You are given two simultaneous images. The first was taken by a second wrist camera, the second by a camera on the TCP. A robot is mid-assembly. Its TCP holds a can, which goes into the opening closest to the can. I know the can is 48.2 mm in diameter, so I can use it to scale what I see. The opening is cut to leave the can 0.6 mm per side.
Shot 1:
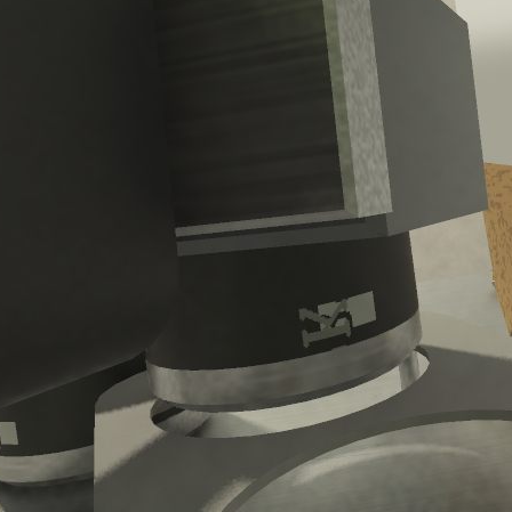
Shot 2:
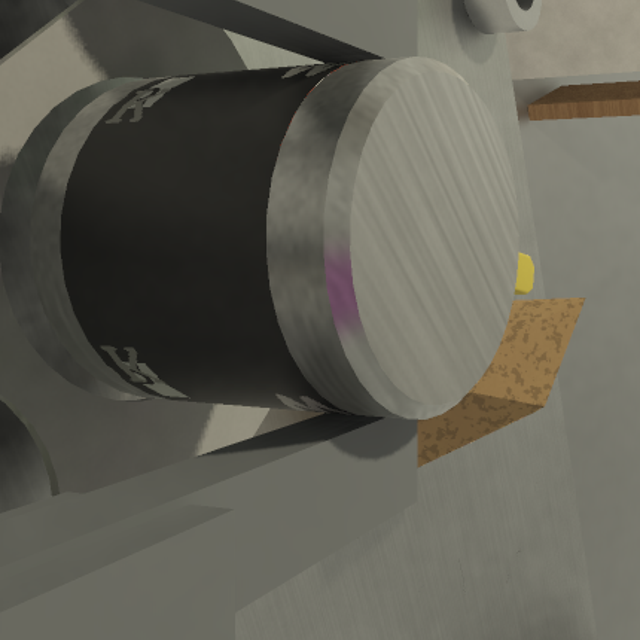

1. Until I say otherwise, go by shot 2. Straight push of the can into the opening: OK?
Yes. It's lined up and straight, so slide it straight in.
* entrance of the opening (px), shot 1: [295, 377]
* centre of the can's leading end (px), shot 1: [293, 362]
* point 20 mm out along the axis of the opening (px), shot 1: [281, 270]
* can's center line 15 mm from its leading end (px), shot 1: [282, 282]
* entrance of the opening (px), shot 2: [156, 238]
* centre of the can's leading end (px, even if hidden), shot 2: [170, 238]
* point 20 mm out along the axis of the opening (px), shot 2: [261, 238]
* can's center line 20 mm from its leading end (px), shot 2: [276, 238]
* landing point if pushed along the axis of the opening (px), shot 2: [156, 238]
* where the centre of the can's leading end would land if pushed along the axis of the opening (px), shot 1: [295, 377]
